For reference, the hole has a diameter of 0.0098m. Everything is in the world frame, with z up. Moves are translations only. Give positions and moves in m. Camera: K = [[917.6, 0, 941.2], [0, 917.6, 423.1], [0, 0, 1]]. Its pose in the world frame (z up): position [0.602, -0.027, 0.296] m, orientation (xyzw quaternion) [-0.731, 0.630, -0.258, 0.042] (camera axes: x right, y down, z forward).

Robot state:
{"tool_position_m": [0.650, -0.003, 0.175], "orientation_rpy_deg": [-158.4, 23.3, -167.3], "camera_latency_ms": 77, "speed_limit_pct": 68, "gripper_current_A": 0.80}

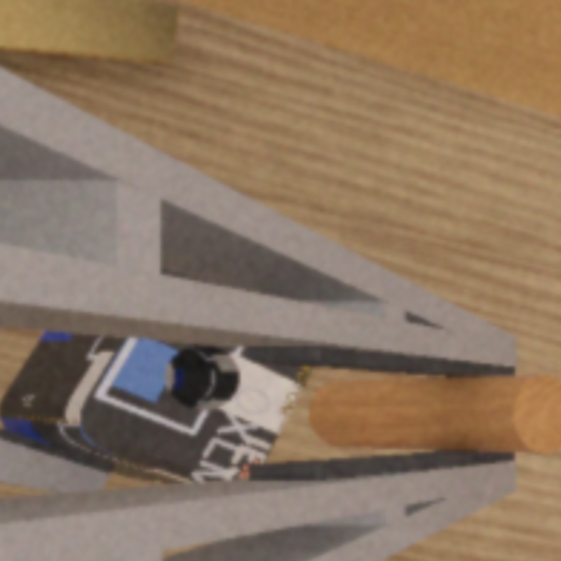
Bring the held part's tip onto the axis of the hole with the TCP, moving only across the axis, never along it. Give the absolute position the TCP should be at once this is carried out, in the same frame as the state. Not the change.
[0.654, -0.002, 0.177]
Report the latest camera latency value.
77 ms
